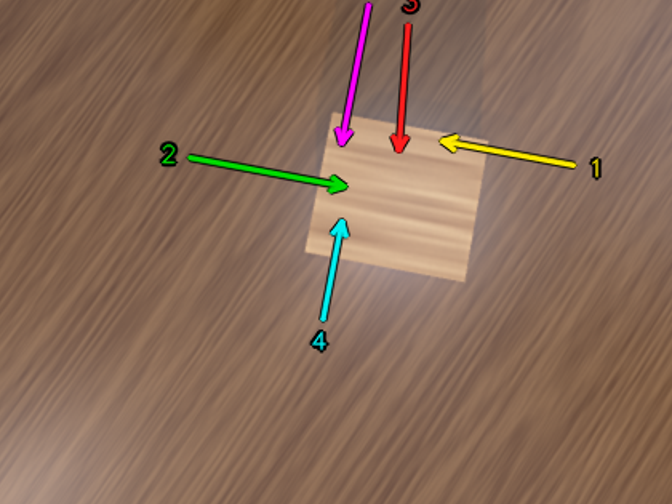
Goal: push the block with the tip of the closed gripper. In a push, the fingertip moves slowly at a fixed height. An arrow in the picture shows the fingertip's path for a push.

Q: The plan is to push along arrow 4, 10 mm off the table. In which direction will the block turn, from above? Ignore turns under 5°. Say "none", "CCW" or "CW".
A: CW
